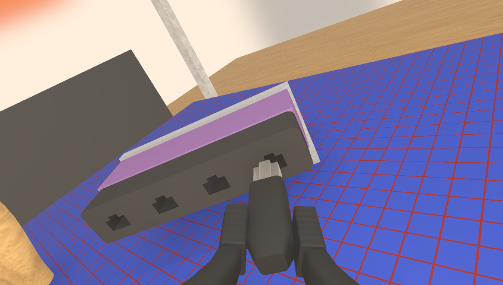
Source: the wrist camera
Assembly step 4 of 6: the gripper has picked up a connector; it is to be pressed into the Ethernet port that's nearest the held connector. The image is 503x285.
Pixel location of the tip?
[267, 170]

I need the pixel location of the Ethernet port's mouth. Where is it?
[272, 164]

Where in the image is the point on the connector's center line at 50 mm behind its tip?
[271, 256]

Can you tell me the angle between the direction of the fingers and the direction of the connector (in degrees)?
0°

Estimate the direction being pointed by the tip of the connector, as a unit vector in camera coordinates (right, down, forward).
[0.03, -0.45, 0.89]

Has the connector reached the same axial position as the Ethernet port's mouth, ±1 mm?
Yes

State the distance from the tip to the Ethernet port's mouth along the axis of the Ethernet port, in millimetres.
0.5 mm

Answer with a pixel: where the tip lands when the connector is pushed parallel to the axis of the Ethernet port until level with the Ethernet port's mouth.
[267, 169]

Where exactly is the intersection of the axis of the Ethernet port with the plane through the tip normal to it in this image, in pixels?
[272, 165]

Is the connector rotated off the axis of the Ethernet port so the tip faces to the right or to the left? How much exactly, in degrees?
0°

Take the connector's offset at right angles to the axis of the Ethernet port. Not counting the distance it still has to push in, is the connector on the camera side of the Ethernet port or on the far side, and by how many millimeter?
On the far side, 2.7 mm.

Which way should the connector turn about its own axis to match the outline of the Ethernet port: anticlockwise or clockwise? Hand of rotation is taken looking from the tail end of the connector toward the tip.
Anticlockwise

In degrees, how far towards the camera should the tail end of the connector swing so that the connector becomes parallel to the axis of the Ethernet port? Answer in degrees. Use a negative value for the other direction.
0

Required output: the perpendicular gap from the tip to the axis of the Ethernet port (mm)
3.7 mm
